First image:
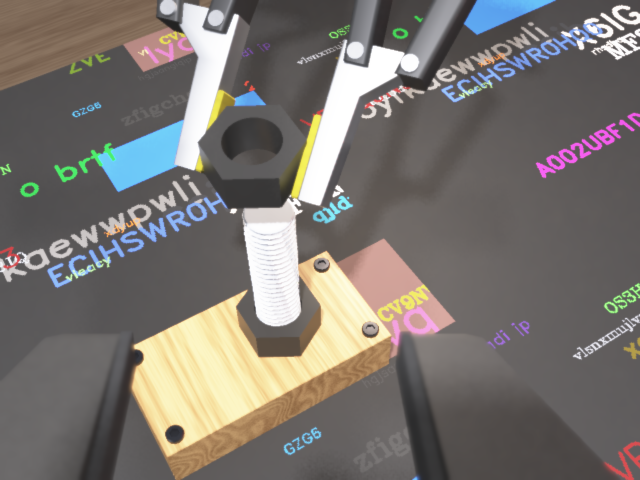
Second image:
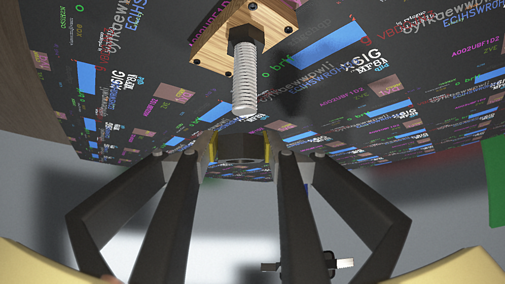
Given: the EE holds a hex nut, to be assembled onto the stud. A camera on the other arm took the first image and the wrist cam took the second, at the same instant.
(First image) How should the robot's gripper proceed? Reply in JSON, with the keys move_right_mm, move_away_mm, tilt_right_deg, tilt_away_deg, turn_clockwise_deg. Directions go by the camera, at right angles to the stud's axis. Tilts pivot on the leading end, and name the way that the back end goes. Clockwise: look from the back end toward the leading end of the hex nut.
{"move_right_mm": 2.3, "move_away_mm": -1.3, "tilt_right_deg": 0, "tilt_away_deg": 5, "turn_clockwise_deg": 0}
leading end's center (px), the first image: (256, 172)
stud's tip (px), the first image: (268, 212)
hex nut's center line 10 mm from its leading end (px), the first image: (253, 149)
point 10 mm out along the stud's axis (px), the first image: (266, 190)
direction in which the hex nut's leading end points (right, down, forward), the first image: [0.01, 0.55, 0.84]
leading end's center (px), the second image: (239, 138)
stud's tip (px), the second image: (244, 112)
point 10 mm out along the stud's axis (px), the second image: (244, 127)
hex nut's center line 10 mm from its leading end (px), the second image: (240, 155)
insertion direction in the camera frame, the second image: [0.00, -0.96, 0.28]
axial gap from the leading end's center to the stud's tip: 16.8 mm
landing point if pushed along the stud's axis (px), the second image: (240, 112)
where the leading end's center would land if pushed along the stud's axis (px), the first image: (260, 210)
